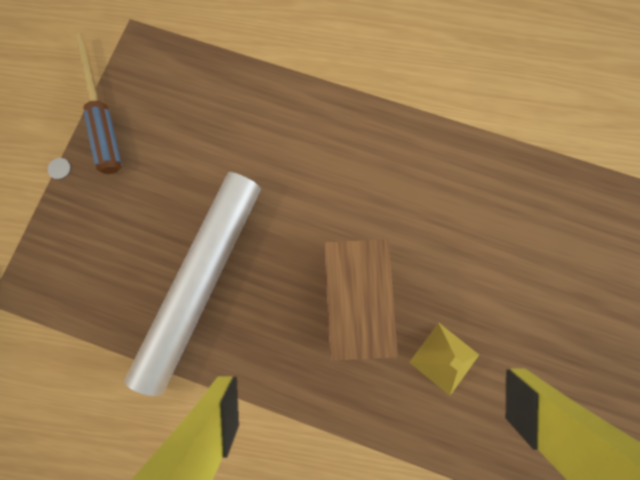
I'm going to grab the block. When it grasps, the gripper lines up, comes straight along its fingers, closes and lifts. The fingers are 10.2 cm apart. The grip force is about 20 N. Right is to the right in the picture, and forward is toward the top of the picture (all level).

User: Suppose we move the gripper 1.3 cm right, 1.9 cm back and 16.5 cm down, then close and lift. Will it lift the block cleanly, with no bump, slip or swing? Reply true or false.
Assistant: false

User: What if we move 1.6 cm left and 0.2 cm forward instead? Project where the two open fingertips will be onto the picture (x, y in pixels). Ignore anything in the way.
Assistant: (196, 394) and (461, 386)

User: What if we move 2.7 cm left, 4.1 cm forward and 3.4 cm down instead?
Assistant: (202, 296) and (409, 290)
